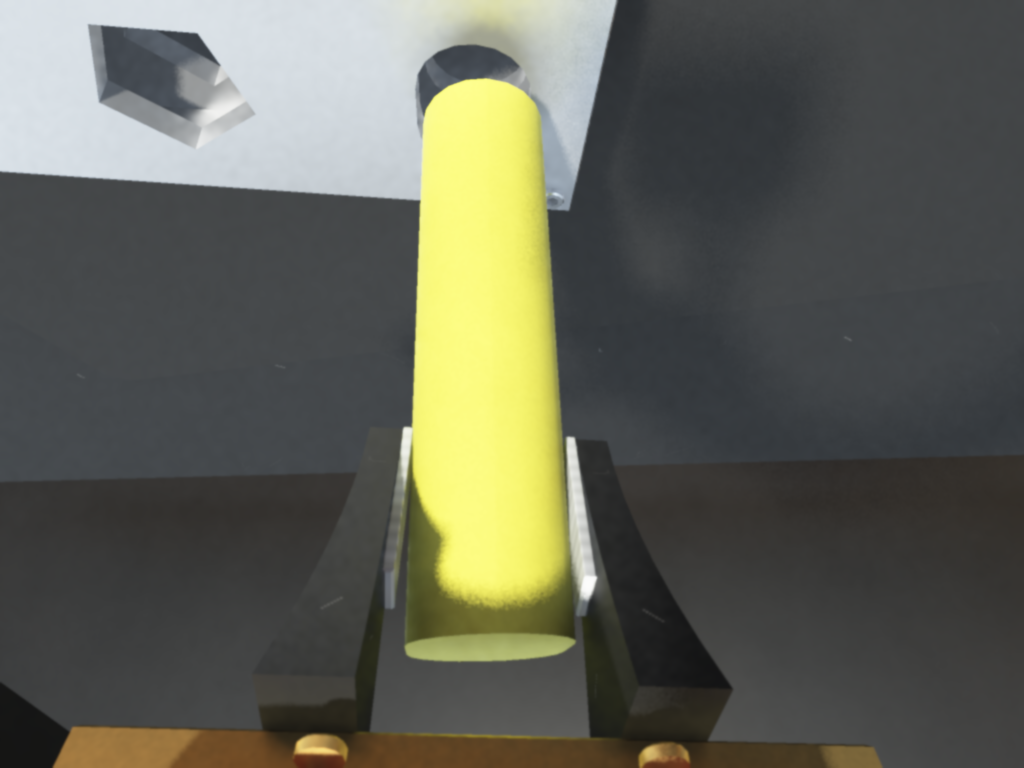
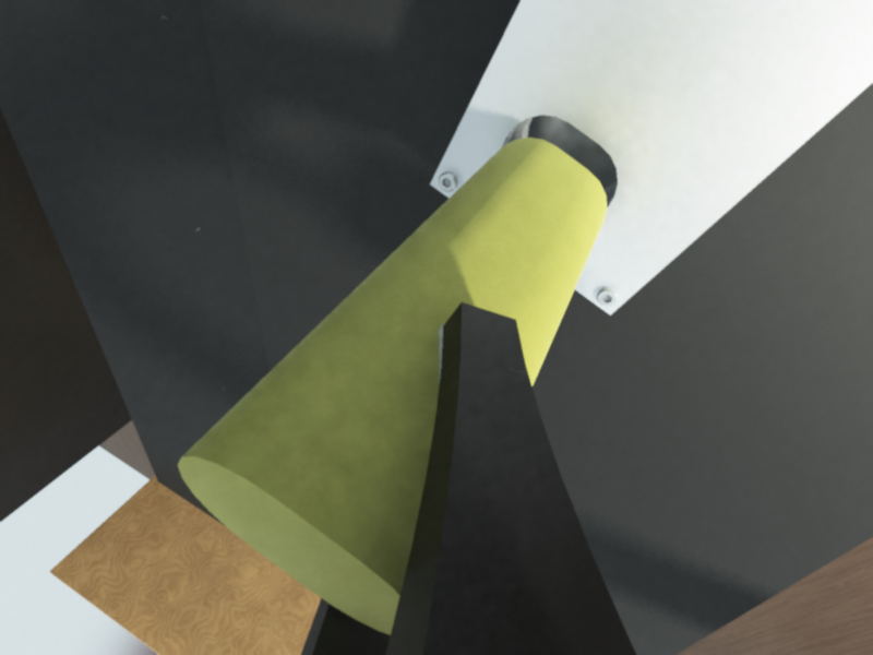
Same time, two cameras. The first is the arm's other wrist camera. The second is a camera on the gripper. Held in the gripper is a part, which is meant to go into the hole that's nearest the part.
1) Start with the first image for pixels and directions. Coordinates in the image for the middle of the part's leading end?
(481, 145)
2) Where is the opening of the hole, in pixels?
(472, 111)
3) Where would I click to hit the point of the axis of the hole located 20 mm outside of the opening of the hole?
(468, 179)
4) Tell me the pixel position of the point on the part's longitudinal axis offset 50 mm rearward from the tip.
(484, 342)
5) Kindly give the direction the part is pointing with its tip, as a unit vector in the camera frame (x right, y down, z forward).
[-0.03, -0.89, 0.45]
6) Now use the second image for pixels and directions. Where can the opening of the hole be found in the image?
(555, 173)
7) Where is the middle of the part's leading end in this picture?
(544, 196)
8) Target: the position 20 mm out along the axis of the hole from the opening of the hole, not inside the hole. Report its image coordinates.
(536, 198)
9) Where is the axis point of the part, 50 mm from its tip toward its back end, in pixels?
(473, 298)
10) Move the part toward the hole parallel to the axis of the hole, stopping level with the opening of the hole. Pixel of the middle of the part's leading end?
(554, 182)
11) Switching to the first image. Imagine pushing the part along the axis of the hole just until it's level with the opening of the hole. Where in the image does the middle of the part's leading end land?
(483, 108)
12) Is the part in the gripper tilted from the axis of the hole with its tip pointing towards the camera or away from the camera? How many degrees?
Away, 1 degree
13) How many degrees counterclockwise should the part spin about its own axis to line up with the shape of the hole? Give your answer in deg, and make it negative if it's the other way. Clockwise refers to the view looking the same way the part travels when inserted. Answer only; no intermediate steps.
1
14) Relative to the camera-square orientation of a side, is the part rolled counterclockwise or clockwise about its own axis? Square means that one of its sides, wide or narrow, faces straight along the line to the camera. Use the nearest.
Clockwise
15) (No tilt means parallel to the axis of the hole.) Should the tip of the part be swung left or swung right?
It should be swung right.
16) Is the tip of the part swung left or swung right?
It's swung left.
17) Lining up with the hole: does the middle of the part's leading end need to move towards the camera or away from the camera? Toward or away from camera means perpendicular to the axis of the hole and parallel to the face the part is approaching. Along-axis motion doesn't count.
Away
